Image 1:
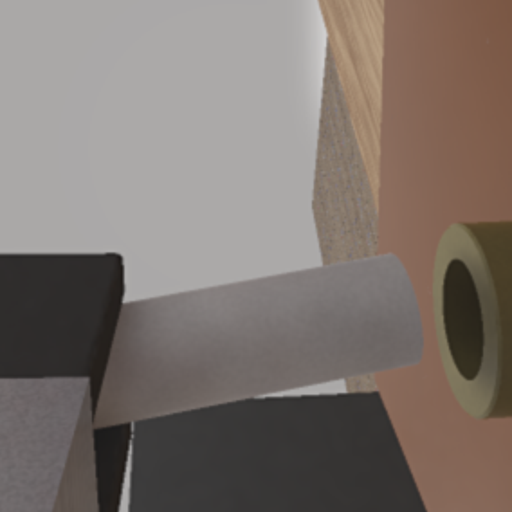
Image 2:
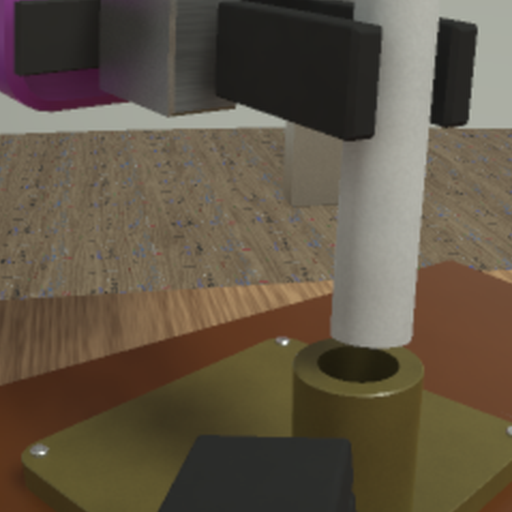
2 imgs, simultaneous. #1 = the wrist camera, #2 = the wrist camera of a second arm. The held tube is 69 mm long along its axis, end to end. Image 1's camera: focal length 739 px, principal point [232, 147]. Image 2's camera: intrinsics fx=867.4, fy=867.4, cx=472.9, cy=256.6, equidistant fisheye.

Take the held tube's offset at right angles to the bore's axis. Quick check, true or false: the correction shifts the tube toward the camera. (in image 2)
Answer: False
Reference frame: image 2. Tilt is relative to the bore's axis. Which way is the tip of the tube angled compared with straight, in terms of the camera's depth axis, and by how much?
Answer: Toward the camera, 8°
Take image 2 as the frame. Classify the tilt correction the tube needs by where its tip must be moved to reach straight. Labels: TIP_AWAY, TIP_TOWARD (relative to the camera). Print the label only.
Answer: TIP_AWAY
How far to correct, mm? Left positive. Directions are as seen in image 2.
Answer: 2.3 mm
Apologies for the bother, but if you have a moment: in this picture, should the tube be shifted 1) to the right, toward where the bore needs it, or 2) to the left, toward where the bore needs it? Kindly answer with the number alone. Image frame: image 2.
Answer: 2
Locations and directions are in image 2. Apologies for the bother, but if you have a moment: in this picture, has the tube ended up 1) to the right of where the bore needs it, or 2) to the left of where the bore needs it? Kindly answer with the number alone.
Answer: 1
